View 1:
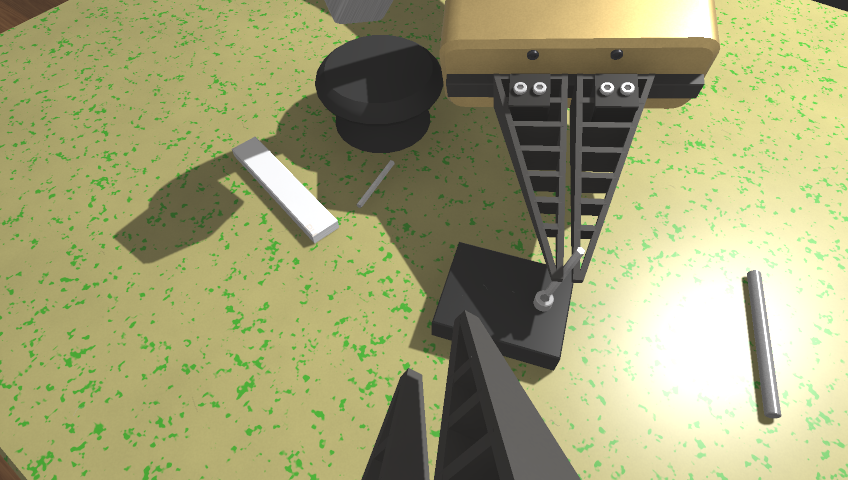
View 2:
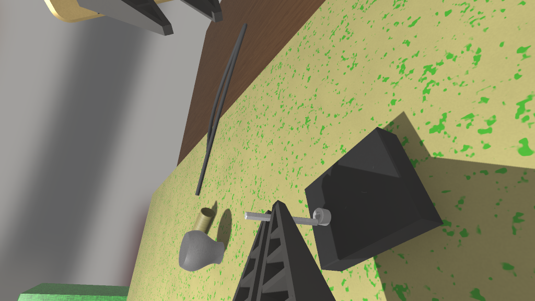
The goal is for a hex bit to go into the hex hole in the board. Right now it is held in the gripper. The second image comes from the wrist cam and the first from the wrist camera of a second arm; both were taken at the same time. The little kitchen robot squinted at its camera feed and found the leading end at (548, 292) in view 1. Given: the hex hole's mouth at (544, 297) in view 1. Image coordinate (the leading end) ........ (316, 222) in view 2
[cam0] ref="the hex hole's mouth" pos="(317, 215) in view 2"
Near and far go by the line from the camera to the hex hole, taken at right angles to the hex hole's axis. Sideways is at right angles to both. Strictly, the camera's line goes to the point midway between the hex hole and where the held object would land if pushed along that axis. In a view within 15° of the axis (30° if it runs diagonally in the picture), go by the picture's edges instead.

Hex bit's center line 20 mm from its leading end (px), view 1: (565, 270)
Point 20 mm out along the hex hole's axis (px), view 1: (554, 273)
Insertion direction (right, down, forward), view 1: [0.00, 0.57, 0.82]
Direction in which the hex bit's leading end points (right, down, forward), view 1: [-0.14, 0.53, 0.84]
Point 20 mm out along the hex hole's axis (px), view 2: (282, 208)
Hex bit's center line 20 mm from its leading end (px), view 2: (277, 218)
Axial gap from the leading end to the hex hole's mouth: 0 mm
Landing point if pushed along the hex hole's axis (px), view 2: (317, 222)
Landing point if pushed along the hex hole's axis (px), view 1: (548, 292)

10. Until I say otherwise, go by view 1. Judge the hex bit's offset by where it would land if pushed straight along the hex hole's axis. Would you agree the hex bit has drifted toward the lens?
No

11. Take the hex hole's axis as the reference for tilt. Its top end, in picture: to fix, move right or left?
left

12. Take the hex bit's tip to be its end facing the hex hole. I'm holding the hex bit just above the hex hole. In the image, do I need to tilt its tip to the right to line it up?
Yes

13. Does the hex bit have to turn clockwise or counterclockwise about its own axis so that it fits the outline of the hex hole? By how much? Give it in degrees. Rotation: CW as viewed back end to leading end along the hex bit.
Can't tell exactly from this view: probably between 1 degree clockwise and 32 degrees counterclockwise. I'd look again from closer, or from another side.

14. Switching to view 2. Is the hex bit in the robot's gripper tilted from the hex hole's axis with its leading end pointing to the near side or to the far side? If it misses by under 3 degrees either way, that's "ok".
Near side
